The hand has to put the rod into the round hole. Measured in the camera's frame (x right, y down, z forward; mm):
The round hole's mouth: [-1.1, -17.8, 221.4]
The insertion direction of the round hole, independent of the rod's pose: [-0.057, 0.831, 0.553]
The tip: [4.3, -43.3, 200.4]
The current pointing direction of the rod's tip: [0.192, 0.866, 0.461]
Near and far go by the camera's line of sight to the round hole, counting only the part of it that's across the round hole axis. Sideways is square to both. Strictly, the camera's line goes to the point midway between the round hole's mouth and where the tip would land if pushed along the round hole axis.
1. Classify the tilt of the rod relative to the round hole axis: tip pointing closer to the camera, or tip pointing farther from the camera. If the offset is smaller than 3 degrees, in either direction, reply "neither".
Closer
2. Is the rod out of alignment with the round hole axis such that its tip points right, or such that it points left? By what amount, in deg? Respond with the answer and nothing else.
15 degrees right
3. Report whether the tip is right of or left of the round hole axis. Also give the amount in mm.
3.6 mm right
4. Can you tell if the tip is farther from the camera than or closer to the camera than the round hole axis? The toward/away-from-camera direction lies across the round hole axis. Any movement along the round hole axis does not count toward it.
Closer
